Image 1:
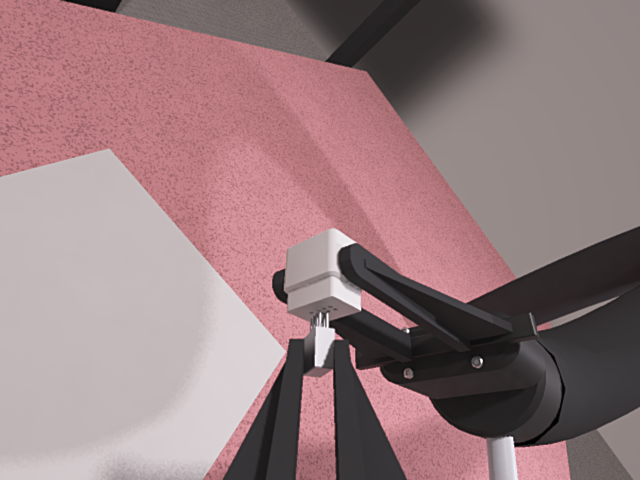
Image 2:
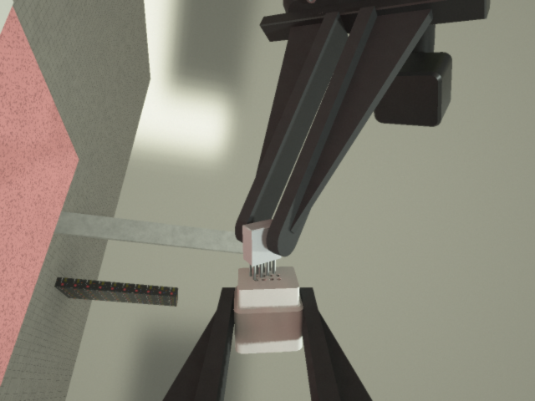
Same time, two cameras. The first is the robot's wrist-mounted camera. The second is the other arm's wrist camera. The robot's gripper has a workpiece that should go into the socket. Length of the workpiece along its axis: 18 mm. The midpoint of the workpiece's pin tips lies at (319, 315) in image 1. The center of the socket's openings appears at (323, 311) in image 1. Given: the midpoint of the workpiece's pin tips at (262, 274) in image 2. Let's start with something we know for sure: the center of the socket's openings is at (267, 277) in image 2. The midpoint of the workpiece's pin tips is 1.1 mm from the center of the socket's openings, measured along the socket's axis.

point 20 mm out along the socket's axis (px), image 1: (322, 374)
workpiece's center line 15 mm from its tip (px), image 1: (318, 362)
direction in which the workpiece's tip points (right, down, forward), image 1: [0.02, -0.84, 0.54]
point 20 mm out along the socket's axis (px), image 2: (267, 222)
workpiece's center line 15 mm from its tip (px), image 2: (262, 233)
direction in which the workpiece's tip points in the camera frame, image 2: [0.00, 0.96, 0.29]
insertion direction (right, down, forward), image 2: [0.00, 0.96, 0.29]
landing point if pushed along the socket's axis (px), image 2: (262, 277)
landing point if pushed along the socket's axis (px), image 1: (319, 312)

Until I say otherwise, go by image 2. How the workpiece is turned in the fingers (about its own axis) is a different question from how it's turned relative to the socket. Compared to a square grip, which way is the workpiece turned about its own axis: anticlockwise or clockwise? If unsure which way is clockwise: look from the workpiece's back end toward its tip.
clockwise

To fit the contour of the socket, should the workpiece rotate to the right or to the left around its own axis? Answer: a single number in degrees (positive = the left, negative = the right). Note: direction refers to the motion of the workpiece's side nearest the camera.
+28

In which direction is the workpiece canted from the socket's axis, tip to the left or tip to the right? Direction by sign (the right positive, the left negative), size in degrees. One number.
0

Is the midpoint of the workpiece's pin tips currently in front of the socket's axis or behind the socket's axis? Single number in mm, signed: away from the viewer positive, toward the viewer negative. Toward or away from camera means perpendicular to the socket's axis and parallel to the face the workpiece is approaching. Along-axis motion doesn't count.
0.0
